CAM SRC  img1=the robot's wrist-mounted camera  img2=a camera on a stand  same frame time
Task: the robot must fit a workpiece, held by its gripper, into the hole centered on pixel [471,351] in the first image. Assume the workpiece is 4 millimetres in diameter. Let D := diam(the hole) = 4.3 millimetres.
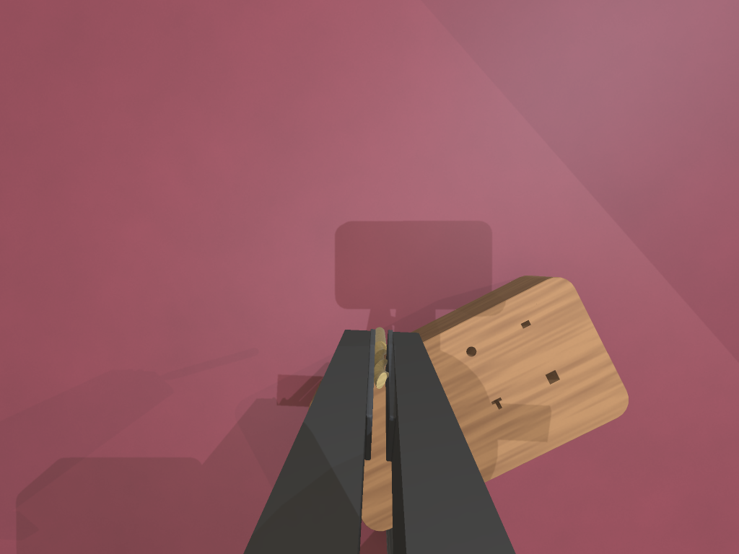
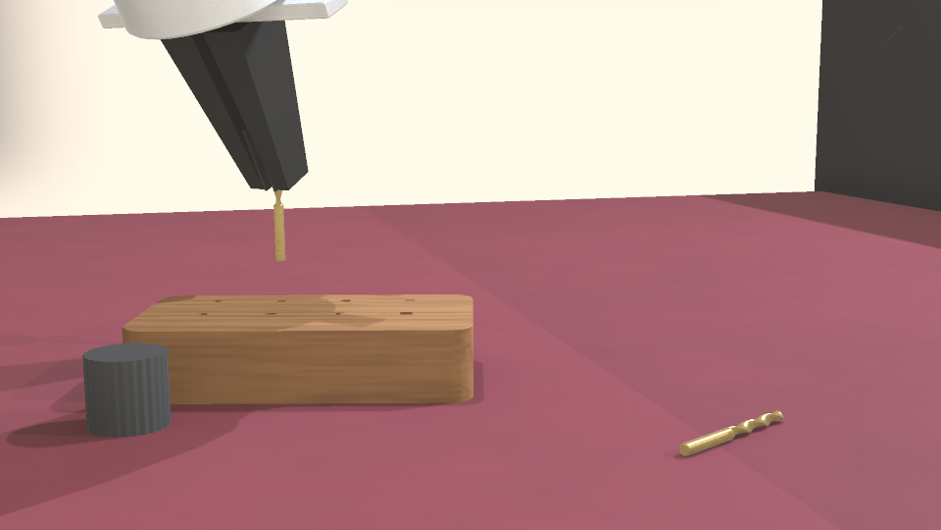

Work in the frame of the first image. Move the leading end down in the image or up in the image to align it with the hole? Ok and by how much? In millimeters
10.5 mm down
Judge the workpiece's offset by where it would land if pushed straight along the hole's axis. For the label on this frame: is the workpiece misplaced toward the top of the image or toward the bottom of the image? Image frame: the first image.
Top
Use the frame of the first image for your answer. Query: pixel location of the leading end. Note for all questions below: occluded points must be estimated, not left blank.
[379, 332]
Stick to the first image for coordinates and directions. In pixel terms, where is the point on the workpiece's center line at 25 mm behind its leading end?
[380, 348]
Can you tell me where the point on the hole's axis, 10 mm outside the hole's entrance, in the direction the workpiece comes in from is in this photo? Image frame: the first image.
[479, 358]
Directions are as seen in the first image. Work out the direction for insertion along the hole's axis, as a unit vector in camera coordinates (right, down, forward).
[0.02, -0.03, 1.00]
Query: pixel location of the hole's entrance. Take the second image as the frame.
[345, 300]
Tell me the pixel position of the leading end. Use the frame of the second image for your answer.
[280, 260]
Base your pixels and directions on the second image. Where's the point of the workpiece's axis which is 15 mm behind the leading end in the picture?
[279, 225]
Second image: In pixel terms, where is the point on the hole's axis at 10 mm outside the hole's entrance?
[344, 275]
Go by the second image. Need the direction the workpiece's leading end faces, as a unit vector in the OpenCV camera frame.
[0.01, 0.99, 0.16]
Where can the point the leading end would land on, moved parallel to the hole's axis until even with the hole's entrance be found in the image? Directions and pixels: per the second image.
[281, 288]
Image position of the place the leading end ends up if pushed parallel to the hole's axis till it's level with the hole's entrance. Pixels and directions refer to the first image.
[379, 326]
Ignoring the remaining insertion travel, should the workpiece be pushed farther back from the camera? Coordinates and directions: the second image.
No.
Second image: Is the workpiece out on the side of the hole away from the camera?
Yes
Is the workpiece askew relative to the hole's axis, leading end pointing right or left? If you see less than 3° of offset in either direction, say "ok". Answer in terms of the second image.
ok
